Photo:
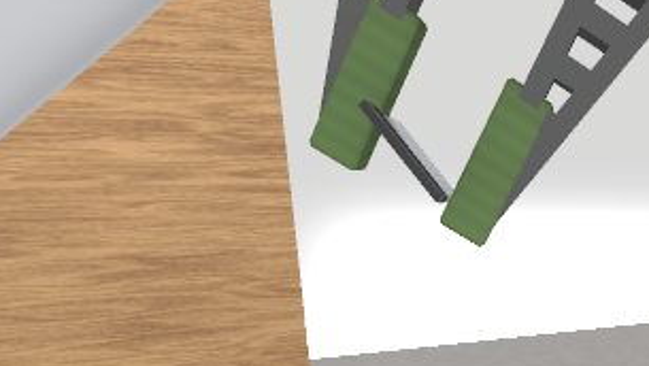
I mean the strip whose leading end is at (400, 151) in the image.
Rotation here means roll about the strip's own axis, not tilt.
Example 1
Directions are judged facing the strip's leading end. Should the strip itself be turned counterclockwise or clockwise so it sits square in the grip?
counterclockwise
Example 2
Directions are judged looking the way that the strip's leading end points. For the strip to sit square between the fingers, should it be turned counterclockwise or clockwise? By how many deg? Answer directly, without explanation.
21° clockwise
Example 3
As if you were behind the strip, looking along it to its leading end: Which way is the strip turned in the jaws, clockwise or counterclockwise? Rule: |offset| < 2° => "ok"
counterclockwise
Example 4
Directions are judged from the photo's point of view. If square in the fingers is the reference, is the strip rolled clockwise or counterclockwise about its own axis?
clockwise
